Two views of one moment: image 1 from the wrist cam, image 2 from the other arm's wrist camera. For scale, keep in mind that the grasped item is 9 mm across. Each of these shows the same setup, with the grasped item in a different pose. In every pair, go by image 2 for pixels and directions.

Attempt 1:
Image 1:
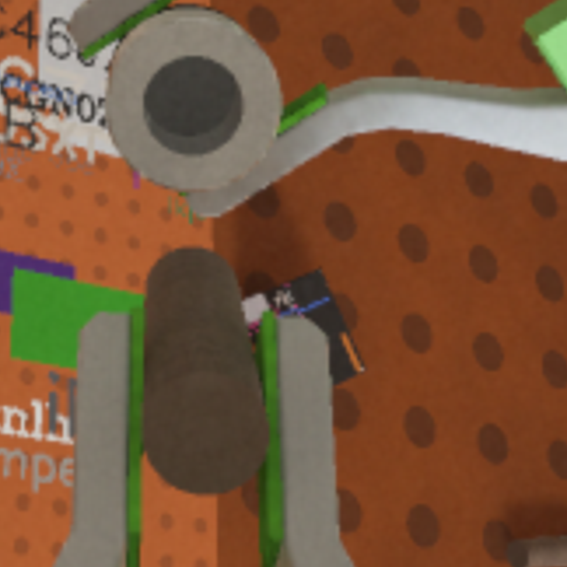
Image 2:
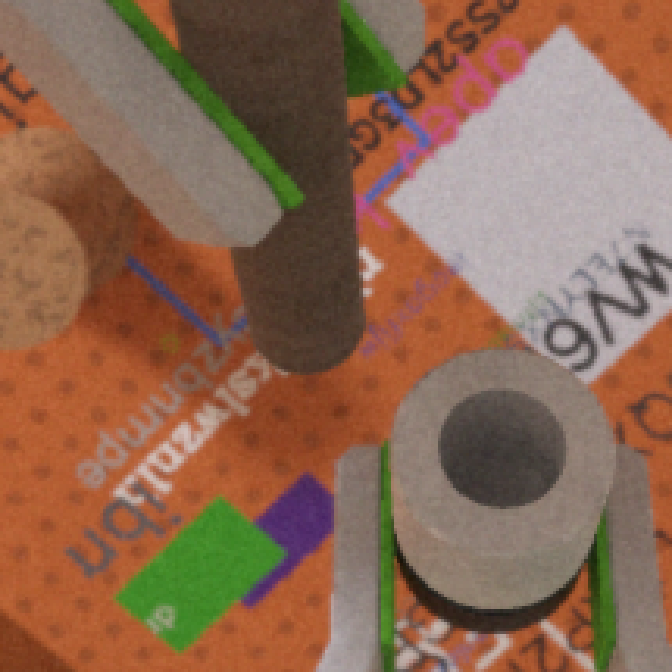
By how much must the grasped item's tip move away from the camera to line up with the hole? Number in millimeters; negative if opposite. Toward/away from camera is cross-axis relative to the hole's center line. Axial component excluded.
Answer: -10.6
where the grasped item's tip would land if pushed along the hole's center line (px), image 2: (307, 325)
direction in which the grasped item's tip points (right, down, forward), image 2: [0.04, 0.46, 0.89]

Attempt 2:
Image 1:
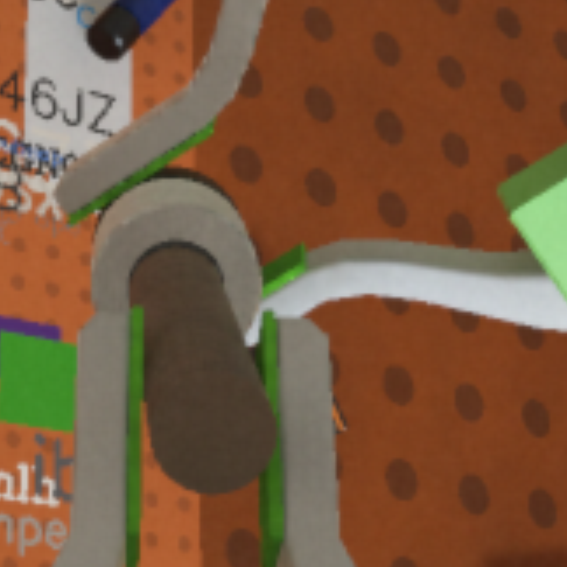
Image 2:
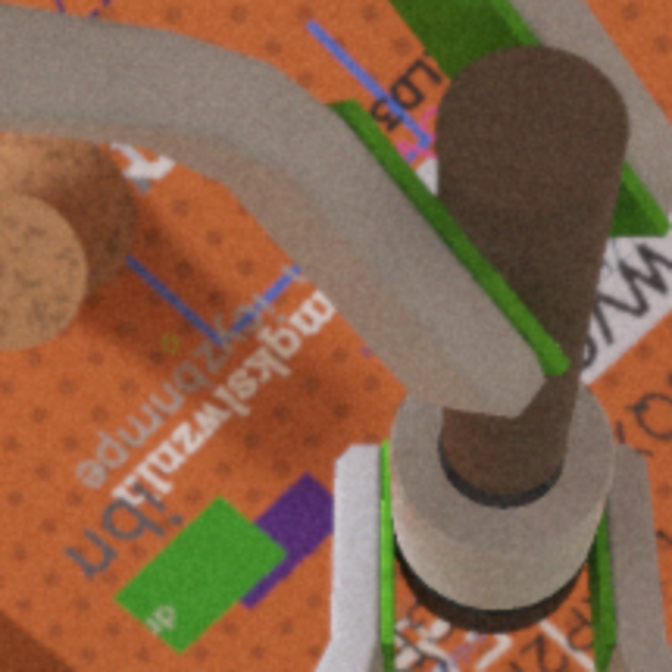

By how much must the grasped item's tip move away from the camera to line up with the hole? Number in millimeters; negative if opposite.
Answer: -0.1
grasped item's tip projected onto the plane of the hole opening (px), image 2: (503, 446)
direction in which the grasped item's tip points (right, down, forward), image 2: [0.06, 0.42, 0.90]

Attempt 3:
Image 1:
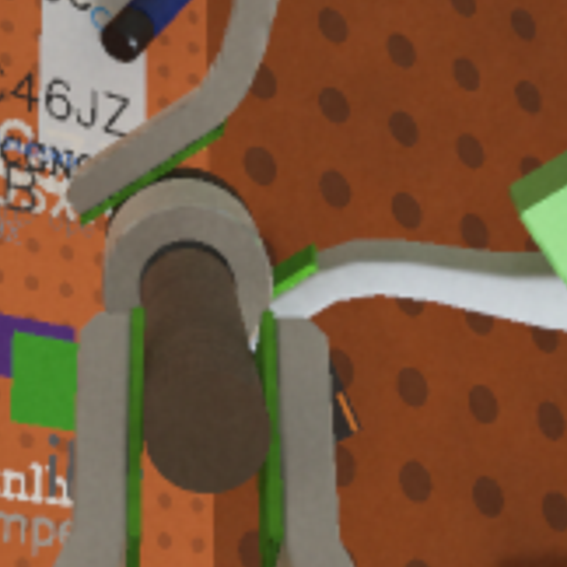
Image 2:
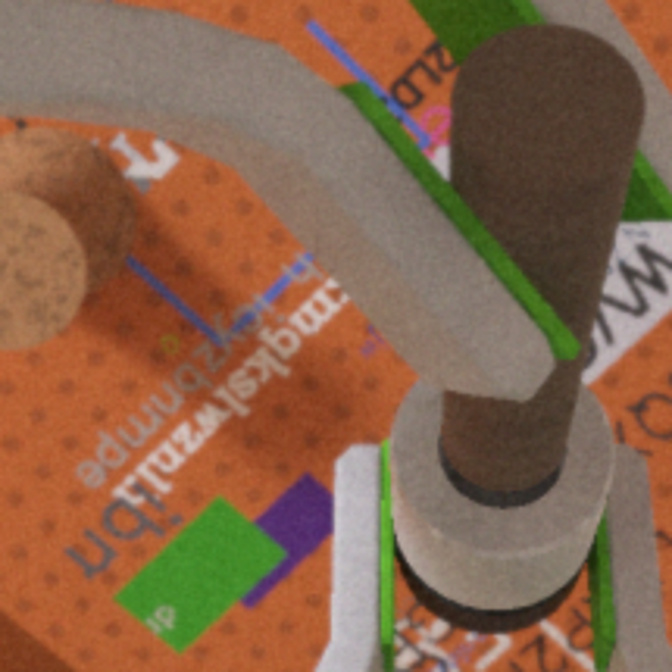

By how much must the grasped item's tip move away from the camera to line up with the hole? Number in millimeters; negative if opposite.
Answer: 0.0
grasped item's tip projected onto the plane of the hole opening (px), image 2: (502, 447)
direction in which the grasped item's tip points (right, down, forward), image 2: [0.04, 0.44, 0.89]

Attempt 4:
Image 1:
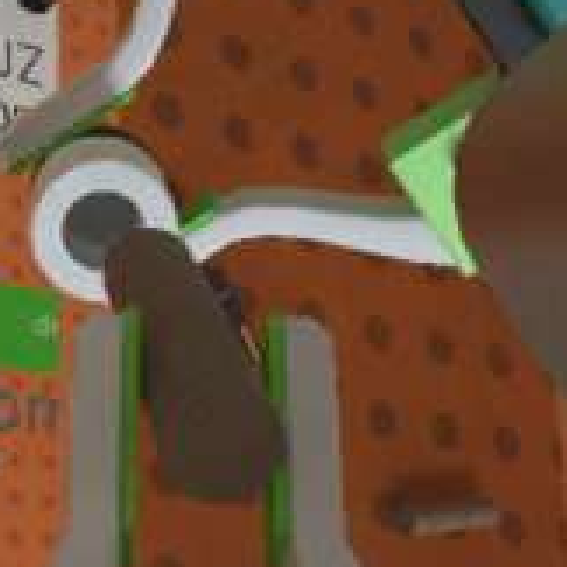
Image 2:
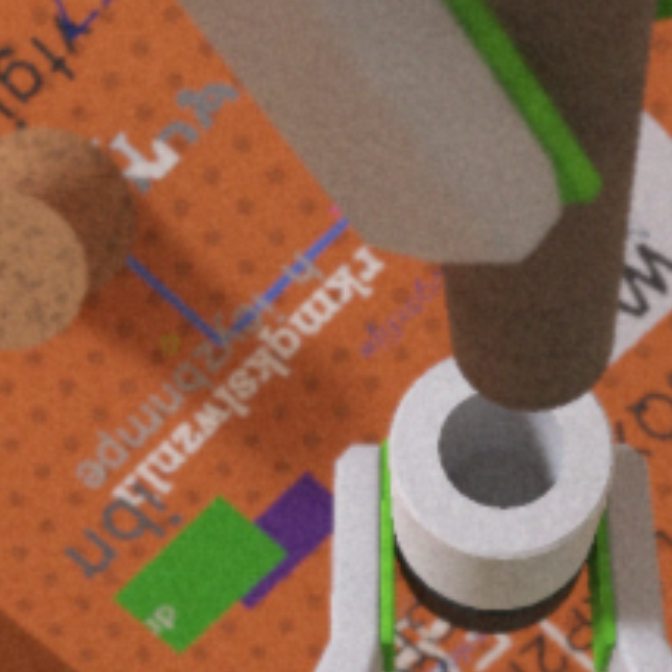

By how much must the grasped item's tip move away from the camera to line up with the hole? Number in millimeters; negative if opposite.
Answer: +4.0
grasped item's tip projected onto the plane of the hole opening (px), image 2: (506, 500)
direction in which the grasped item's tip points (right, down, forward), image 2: [0.11, 0.42, 0.90]

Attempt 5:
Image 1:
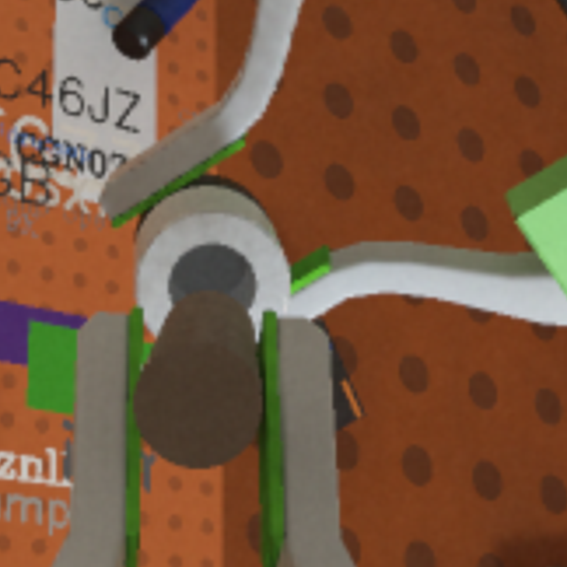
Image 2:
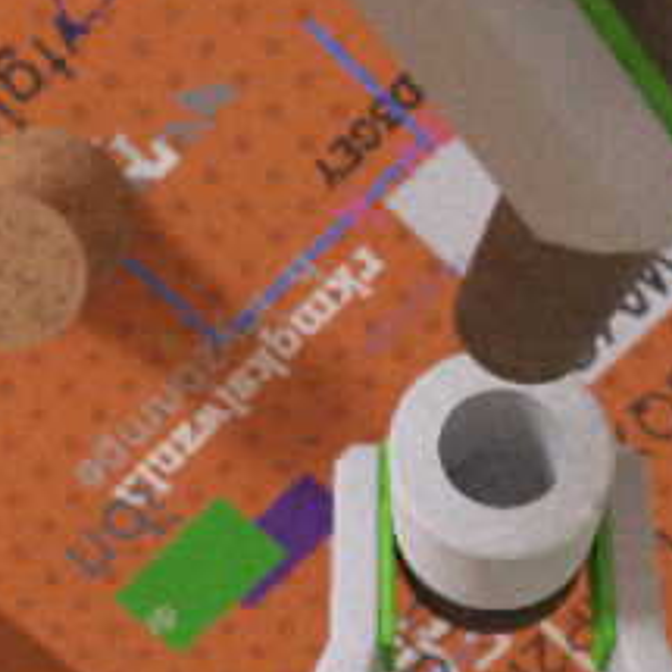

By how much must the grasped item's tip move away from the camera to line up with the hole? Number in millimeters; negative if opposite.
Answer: -1.3
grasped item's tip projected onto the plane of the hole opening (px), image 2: (508, 431)
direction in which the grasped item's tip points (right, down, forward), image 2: [-0.13, 0.41, 0.90]

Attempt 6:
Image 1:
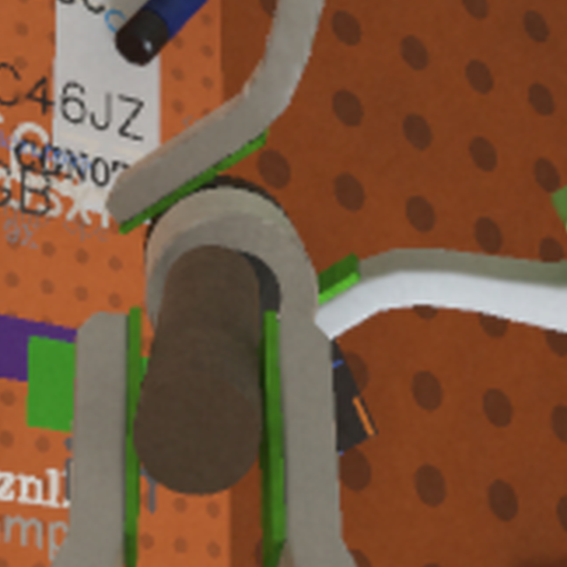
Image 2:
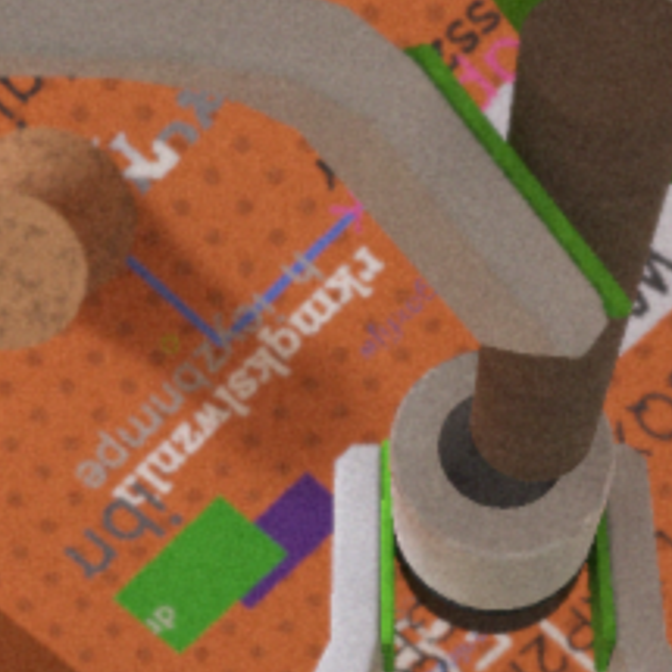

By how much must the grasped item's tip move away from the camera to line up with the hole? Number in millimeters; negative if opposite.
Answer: -1.4
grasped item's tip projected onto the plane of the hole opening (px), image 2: (530, 434)
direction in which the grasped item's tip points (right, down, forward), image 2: [0.01, 0.51, 0.86]
